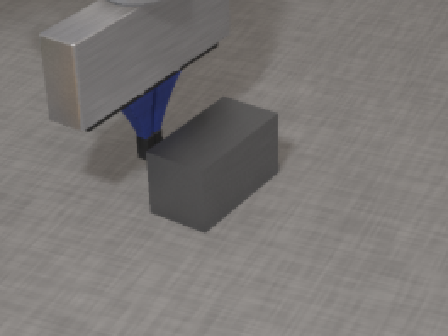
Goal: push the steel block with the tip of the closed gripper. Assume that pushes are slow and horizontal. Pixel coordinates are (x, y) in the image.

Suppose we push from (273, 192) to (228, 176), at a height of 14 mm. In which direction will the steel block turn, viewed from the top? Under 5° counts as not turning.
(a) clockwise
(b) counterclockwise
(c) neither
c
